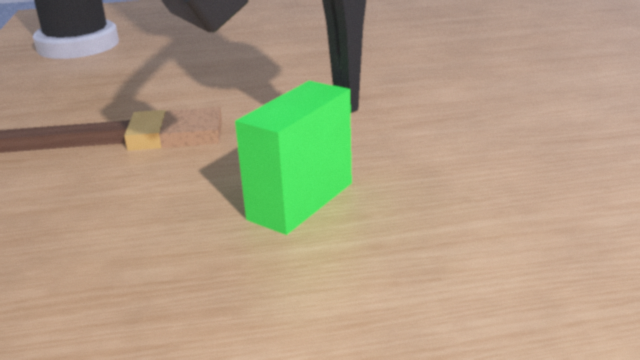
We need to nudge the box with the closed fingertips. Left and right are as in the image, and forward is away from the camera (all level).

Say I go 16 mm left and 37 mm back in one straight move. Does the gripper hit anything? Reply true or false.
true
